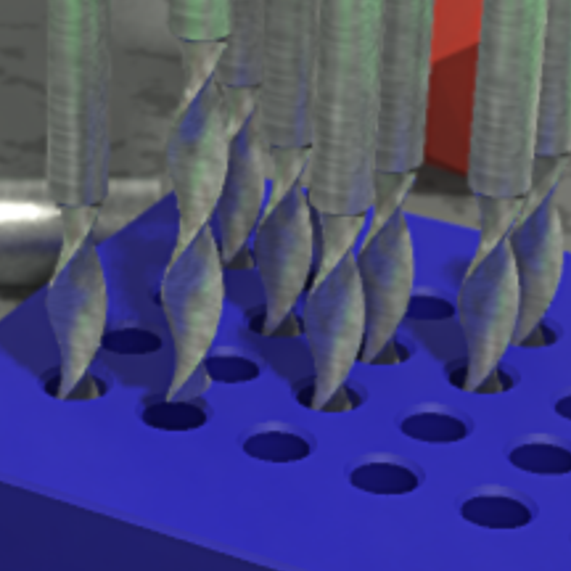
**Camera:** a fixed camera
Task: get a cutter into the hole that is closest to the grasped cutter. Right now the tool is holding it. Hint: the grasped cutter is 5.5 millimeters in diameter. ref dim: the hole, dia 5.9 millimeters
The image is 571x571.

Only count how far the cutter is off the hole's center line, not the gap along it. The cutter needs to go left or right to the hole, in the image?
Left

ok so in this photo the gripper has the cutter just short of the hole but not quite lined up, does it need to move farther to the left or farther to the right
farther to the left
